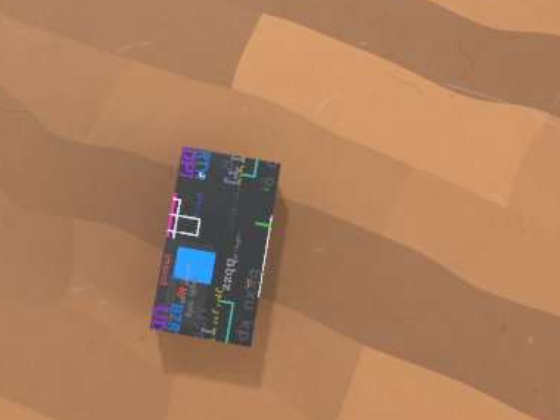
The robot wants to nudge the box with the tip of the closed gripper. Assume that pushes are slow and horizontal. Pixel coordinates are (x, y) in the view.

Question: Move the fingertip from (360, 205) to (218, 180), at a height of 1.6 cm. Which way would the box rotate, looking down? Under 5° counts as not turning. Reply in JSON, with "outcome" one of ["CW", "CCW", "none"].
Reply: {"outcome": "CCW"}
